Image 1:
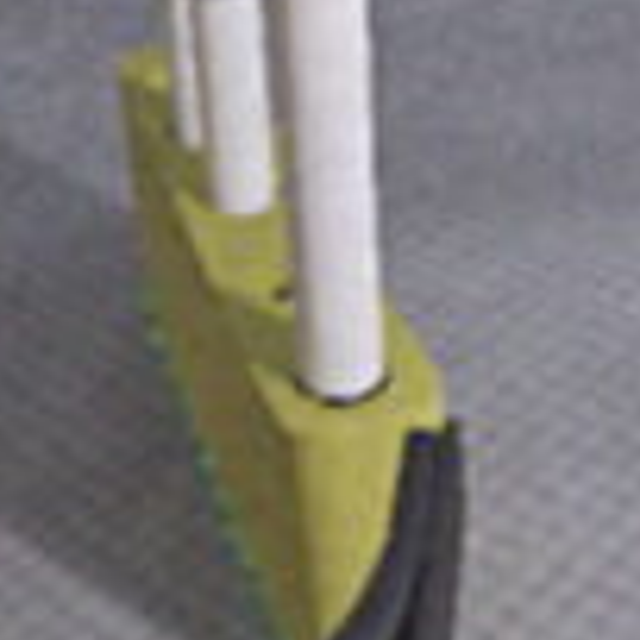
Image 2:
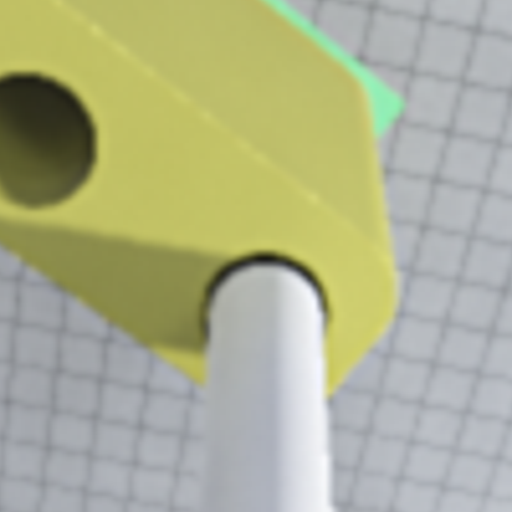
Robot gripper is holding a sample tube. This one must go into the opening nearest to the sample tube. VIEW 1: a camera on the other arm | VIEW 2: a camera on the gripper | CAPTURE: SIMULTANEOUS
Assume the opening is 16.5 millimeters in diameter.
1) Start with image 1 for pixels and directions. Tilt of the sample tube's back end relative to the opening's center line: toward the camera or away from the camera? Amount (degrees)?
0 deg
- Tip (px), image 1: [341, 377]
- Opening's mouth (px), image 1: [341, 377]
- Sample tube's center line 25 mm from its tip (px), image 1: [331, 247]
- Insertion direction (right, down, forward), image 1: [-0.04, 0.80, 0.60]
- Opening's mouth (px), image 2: [264, 313]
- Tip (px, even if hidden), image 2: [264, 314]
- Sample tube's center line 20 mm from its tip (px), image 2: [264, 384]
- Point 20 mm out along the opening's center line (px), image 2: [264, 383]
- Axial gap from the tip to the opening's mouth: 0.1 mm
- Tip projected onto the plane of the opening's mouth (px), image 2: [264, 313]
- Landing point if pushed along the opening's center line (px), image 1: [341, 377]

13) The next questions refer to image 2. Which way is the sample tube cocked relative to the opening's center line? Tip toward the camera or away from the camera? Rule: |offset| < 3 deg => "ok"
ok
